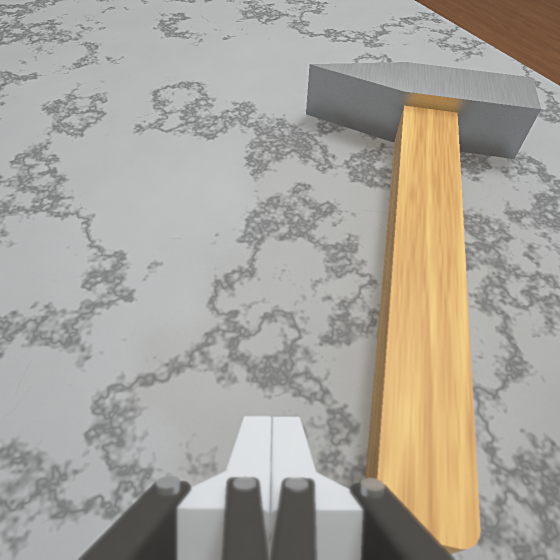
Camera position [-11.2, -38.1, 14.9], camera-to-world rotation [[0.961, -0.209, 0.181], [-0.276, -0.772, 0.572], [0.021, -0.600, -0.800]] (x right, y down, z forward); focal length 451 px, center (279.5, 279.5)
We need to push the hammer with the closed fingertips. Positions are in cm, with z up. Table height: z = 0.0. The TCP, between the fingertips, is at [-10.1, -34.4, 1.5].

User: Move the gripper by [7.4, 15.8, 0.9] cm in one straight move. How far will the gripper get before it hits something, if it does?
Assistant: All the way
